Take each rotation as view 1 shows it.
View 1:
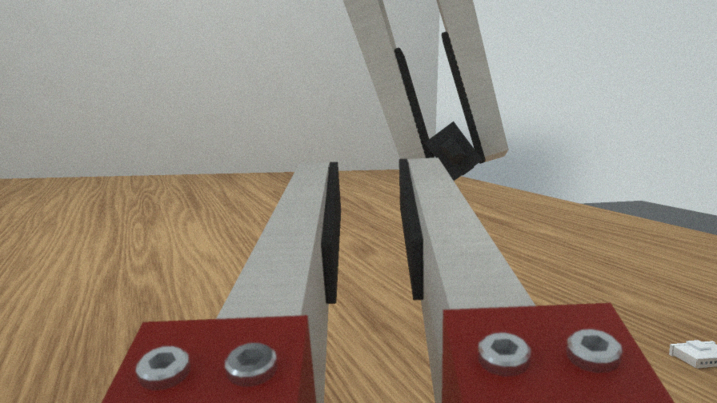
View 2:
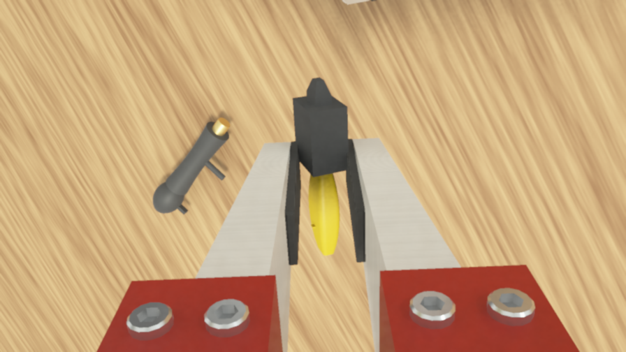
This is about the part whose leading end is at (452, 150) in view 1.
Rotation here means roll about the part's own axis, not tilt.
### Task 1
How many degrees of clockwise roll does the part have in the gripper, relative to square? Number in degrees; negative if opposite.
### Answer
-20
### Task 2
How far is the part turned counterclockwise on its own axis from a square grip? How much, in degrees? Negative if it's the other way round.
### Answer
20
